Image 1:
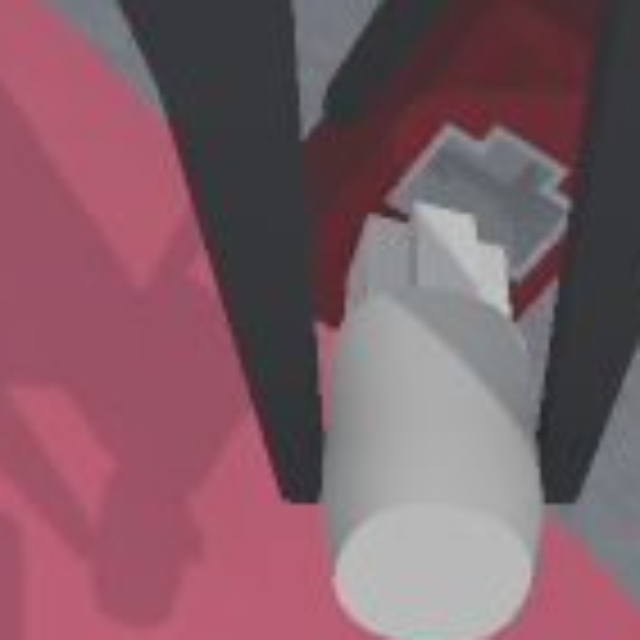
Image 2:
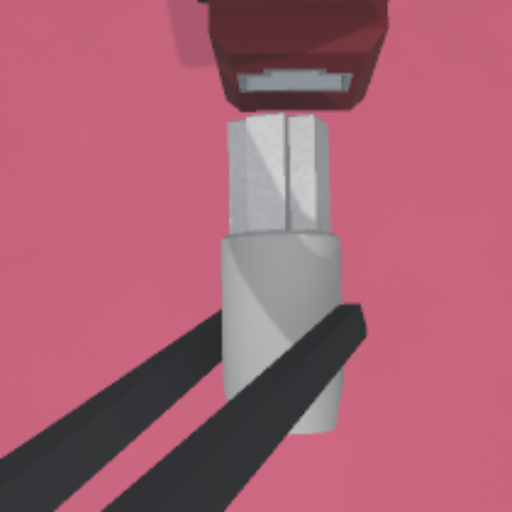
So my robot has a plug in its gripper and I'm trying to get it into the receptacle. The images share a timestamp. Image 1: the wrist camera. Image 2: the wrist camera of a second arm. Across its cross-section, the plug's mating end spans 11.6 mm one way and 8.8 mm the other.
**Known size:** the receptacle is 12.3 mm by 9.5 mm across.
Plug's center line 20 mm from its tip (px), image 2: x=281, y=274
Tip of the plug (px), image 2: x=278, y=121
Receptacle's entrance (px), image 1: x=484, y=204
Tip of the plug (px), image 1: x=425, y=261
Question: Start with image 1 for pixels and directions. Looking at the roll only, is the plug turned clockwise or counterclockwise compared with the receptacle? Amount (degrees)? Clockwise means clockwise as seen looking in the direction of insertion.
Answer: 18° counterclockwise
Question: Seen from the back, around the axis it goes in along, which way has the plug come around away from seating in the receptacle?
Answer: Counterclockwise
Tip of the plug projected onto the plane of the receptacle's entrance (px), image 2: x=278, y=93
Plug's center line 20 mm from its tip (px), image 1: x=428, y=401
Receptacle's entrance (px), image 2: x=294, y=82
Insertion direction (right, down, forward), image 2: [-0.01, -0.99, 0.12]
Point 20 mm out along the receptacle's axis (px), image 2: x=296, y=240
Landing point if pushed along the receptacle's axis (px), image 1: x=424, y=238
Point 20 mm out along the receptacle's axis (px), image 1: x=493, y=335
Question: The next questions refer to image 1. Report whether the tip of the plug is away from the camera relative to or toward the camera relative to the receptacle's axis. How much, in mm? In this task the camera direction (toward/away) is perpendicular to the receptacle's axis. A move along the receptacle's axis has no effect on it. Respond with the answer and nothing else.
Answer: 3.1 mm away
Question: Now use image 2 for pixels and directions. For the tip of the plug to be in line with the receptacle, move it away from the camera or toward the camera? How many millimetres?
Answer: 5.6 mm toward
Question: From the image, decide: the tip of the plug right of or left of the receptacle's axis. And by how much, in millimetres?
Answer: 2.1 mm left
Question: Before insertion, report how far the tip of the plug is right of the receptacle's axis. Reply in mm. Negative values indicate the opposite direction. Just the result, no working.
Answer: -2.1
